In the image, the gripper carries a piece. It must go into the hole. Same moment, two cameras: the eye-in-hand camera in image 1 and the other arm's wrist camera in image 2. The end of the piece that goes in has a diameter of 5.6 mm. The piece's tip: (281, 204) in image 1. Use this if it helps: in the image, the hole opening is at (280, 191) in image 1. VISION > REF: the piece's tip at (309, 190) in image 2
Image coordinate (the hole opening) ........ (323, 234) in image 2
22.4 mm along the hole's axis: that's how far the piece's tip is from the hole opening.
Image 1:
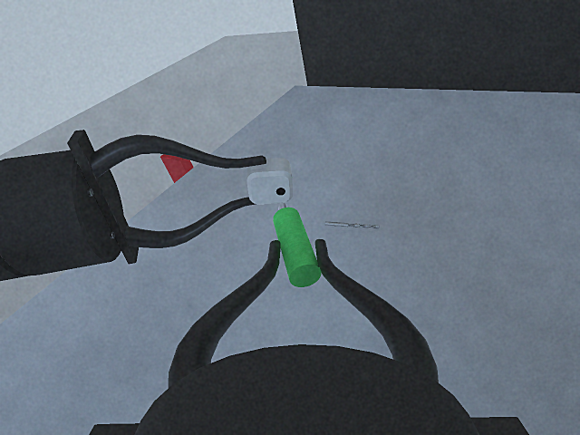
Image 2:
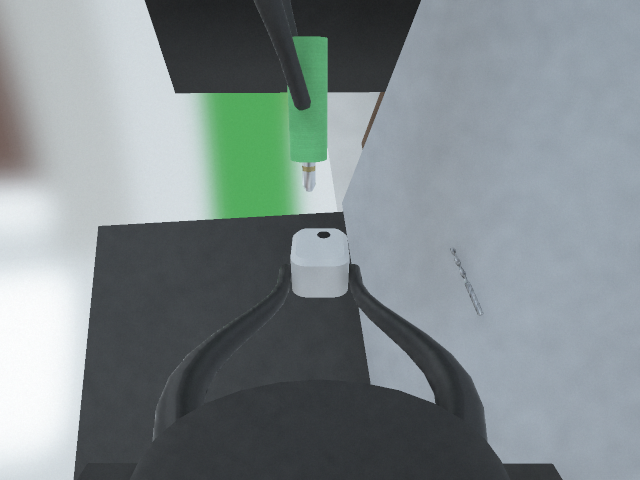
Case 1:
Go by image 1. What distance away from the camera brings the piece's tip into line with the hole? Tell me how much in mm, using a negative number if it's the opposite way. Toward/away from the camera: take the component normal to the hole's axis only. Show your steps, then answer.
Image 1: leading end at (281, 204), hole at (280, 191)
Image 2: leading end at (309, 190), hole at (323, 234)
Let g be the gap along the axis, d the offset away from image 1's camera, and s the offset to the right in image 1
s ≈ 0.0 mm
In image 1 it looks 7.5 mm out along the axis: 0.57 g + 0.82 d = 7.5
In image 2 it looks 19.0 mm out along the axis: 0.85 g + 0.01 d + 0.52 s = 19.0
Solving: g = 22.4 mm, d = -6.4 mm
So: 6.4
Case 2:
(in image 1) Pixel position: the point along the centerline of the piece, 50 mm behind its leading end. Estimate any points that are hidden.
(301, 263)
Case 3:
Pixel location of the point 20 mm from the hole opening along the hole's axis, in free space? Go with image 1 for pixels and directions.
(282, 210)
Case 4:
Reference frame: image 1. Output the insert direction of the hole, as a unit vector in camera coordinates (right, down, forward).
[-0.07, -0.63, 0.77]
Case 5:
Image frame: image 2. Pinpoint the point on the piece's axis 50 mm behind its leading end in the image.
(307, 63)
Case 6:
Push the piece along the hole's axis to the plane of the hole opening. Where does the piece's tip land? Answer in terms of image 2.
(310, 234)
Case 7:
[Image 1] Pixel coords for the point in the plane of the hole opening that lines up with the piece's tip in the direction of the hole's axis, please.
(280, 183)
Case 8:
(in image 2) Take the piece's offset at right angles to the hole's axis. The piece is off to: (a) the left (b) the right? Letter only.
a
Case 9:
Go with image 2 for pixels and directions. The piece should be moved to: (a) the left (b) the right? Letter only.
b
